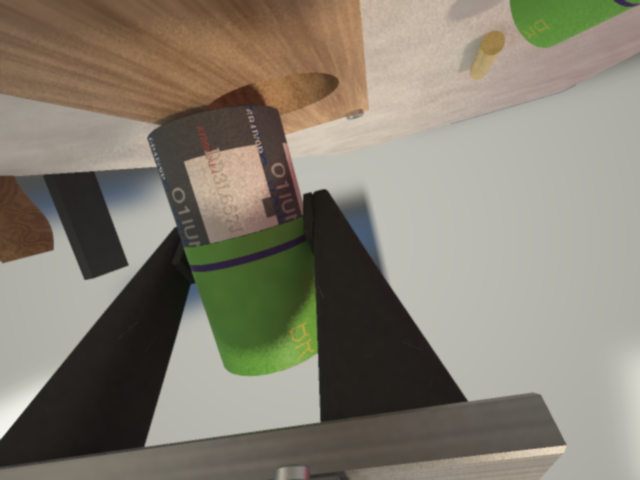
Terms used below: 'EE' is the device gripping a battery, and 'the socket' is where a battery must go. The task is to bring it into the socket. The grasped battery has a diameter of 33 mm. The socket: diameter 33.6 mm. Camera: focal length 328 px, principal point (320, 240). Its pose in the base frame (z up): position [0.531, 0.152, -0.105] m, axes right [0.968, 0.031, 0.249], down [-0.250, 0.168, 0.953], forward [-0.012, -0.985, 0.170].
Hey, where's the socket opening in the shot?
(272, 101)
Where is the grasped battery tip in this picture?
(216, 126)
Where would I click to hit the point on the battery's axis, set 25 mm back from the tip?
(244, 220)
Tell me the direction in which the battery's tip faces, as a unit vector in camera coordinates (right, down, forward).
[-0.25, -0.95, -0.17]
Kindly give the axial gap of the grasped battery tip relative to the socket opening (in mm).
1.6
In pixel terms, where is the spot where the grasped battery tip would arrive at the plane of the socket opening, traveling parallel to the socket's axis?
(214, 119)
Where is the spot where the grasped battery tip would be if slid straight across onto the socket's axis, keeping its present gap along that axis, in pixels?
(274, 108)
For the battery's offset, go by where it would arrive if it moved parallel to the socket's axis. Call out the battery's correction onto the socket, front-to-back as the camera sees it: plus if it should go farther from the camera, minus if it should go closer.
-4.7 mm
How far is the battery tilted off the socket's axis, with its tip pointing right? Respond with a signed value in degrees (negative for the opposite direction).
0
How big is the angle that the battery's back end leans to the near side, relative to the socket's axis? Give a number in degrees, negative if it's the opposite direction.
0
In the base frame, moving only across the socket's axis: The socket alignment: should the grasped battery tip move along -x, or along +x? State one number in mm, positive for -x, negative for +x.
-15.7
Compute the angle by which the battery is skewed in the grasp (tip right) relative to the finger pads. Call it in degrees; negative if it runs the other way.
0
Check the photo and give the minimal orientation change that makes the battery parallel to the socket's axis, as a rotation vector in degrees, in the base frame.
[0, 0, 0]
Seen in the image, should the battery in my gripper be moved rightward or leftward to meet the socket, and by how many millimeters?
Rightward, 15.2 mm
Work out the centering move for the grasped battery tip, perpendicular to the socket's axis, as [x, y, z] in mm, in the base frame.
[15.7, 2.7, 0.0]
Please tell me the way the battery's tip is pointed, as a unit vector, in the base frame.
[0.00, 0.00, -1.00]
